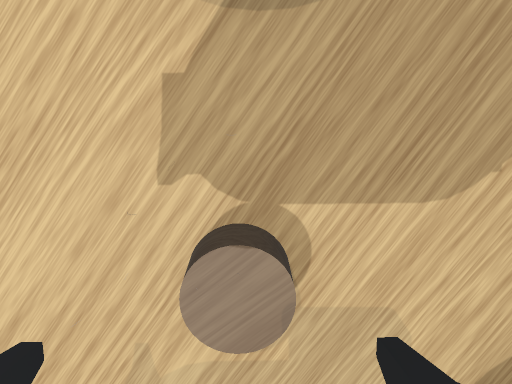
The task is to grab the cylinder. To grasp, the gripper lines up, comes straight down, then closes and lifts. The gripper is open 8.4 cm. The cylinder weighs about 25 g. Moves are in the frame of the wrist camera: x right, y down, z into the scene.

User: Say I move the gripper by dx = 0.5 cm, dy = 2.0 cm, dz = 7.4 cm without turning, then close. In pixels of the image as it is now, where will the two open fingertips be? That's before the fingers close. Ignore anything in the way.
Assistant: [137, 340] and [344, 337]

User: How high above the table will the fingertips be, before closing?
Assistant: 1.5 cm

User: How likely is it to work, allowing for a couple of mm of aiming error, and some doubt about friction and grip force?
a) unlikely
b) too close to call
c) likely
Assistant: a

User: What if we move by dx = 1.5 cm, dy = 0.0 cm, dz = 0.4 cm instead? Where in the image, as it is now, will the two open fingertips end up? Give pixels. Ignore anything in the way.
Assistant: [107, 345] and [429, 341]
